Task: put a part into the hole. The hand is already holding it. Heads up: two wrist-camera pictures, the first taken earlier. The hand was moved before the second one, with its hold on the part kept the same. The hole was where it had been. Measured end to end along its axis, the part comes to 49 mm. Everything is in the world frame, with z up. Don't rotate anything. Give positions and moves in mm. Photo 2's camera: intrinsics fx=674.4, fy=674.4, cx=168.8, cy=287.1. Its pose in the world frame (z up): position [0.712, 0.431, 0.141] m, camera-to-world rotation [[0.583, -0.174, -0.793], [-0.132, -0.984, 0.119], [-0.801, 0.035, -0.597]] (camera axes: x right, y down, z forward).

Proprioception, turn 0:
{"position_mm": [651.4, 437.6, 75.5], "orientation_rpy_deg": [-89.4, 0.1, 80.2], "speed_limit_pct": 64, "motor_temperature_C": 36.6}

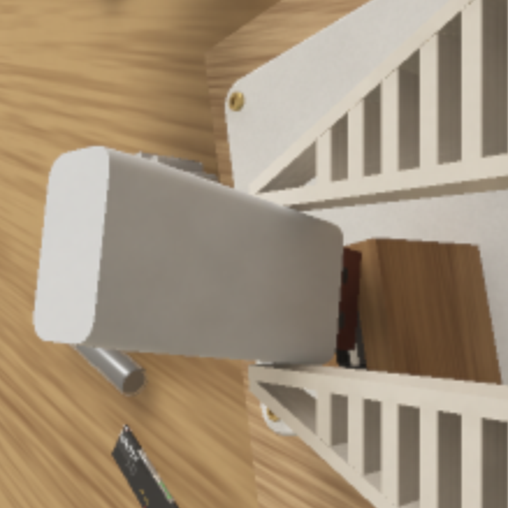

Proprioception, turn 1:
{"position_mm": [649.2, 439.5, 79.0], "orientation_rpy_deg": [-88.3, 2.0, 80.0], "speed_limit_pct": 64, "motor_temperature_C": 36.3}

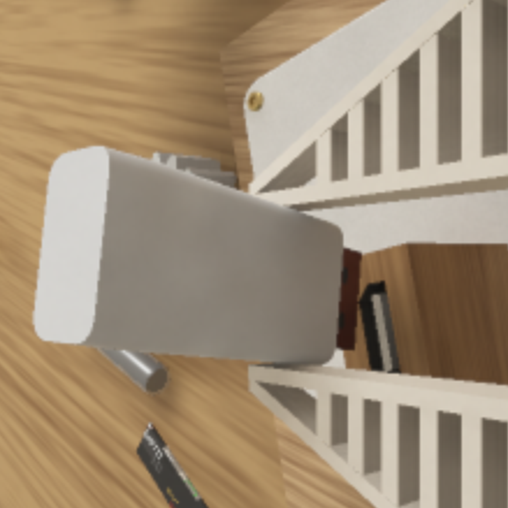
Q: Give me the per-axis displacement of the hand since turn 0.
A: [-2.2, 1.9, 3.5]
